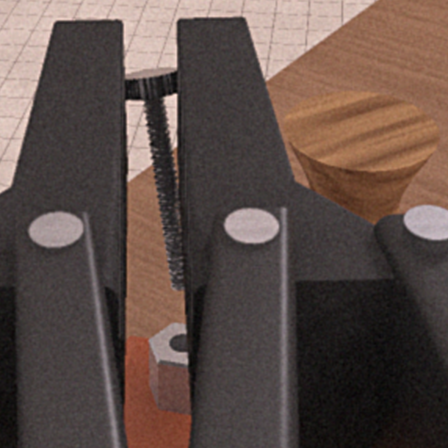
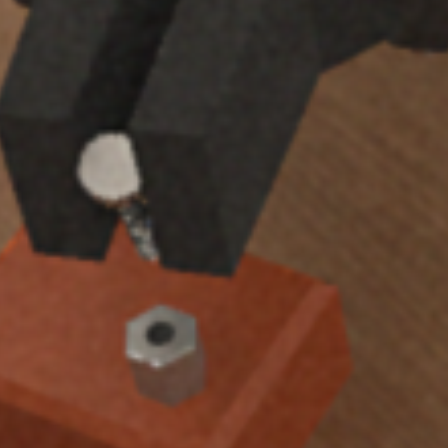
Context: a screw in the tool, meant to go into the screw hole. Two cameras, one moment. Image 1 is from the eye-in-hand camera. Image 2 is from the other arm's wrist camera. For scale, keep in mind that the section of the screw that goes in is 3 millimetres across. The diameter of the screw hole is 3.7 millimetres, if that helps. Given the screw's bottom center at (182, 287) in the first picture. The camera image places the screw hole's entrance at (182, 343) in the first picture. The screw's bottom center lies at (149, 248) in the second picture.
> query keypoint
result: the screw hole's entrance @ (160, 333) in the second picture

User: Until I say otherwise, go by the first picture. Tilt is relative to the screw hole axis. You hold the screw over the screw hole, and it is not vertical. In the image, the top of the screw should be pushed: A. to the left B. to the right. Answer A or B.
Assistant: B

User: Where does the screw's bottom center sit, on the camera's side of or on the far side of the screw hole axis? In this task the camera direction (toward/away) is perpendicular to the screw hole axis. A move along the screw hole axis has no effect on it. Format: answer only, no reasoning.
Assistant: Camera's side

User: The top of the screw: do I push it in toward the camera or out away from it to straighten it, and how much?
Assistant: In toward the camera, 20 degrees
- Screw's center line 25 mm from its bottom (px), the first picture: (152, 92)
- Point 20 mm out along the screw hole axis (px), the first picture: (181, 220)
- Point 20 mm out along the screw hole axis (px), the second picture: (128, 225)
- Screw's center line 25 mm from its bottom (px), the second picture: (116, 174)
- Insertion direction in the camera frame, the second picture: [0.04, 0.54, 0.84]
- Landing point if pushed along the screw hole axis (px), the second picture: (167, 312)
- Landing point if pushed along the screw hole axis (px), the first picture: (183, 359)
